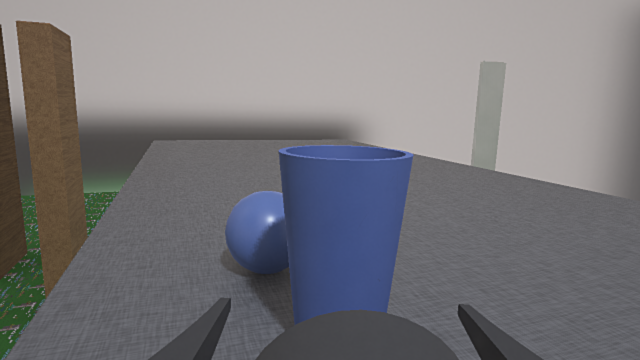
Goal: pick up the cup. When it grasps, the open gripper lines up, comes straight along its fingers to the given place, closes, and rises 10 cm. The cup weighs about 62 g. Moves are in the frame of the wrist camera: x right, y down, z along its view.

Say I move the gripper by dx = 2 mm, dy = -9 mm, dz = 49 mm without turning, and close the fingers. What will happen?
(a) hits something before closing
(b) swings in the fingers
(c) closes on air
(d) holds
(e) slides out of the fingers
d
